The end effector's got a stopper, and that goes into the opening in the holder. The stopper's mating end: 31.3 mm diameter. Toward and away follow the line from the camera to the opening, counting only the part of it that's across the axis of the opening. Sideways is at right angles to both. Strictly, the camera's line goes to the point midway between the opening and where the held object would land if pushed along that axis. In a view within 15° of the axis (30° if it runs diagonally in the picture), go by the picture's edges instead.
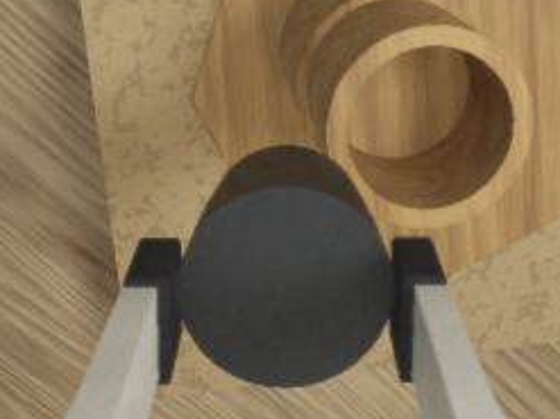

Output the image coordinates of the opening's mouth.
[431, 129]
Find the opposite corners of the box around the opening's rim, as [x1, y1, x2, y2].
[346, 45, 513, 209]
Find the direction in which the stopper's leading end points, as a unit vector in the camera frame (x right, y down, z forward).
[-0.04, -0.21, 0.98]
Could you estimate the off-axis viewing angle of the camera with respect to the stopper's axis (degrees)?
21°
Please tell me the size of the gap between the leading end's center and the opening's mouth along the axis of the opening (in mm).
2 mm
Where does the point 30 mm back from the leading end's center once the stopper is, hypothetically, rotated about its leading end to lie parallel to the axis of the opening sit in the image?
[305, 292]
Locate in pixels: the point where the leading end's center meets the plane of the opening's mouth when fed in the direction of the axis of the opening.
[285, 214]
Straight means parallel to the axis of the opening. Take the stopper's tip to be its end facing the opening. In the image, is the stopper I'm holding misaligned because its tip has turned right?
Yes
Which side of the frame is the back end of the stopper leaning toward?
Left
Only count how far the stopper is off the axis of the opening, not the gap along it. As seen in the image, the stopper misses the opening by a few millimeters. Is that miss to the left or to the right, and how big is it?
To the left, 31 mm
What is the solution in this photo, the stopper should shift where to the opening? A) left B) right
B
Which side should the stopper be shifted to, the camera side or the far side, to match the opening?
The camera side, 2 mm.
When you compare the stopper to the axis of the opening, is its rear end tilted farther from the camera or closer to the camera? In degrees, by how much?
Closer, 4°
